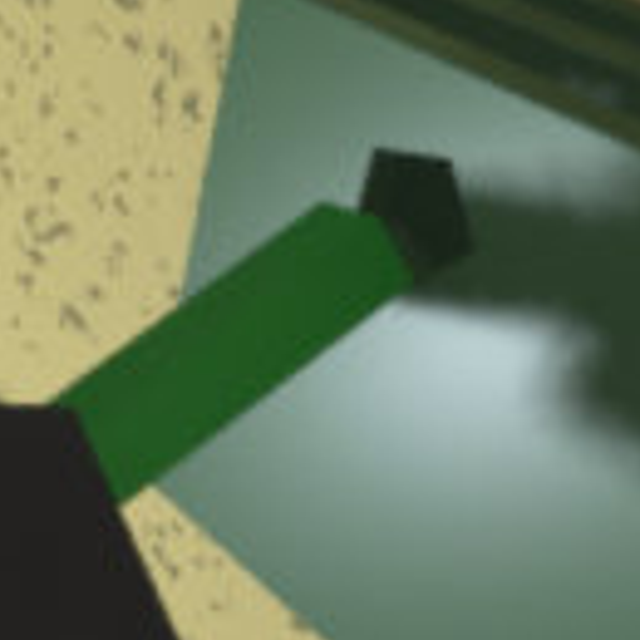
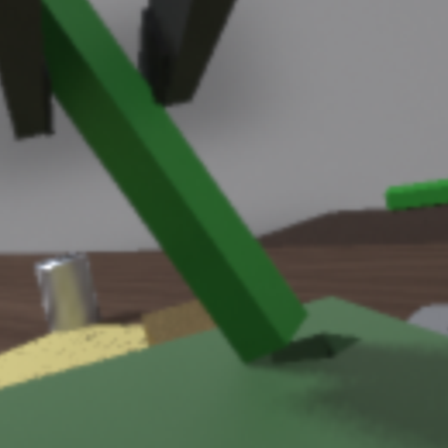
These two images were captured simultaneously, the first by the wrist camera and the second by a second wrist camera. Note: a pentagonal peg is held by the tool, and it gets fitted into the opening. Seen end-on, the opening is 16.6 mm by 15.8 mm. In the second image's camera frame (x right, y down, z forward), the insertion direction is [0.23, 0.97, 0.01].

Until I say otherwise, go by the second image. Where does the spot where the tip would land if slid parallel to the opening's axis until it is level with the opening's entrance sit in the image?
(276, 353)
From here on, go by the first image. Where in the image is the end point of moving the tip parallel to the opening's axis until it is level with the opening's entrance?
(380, 245)
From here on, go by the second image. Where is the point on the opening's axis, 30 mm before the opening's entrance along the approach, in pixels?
(271, 176)
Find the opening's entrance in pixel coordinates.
(311, 347)
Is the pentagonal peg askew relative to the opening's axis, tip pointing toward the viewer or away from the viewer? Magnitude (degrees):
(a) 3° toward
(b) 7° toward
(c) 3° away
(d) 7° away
d
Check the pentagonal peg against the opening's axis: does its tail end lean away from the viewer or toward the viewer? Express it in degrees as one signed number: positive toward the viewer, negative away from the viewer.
7
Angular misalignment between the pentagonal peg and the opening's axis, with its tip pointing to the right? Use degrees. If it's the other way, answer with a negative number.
21
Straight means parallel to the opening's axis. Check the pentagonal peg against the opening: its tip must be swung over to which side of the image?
Left
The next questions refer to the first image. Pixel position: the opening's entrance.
(411, 214)
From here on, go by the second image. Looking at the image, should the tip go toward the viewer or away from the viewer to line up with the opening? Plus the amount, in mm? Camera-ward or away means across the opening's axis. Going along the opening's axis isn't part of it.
toward, 0.8 mm
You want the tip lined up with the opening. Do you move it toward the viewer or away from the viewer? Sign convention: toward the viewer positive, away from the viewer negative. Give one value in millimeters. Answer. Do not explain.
0.8
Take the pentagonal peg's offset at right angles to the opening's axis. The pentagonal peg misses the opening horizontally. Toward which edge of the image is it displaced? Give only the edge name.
left
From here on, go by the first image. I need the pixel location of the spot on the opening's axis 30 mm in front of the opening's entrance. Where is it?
(210, 281)
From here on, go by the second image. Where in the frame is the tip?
(272, 336)
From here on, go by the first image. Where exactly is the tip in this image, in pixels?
(363, 251)
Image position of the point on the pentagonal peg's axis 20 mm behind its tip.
(231, 349)
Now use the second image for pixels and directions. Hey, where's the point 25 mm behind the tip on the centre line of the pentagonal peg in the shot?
(189, 219)
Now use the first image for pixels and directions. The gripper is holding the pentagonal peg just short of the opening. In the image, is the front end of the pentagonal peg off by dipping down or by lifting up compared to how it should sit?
up
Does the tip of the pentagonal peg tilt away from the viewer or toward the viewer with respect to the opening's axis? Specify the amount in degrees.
toward, 16°
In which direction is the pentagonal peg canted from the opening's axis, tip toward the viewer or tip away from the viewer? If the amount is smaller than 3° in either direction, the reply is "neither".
toward
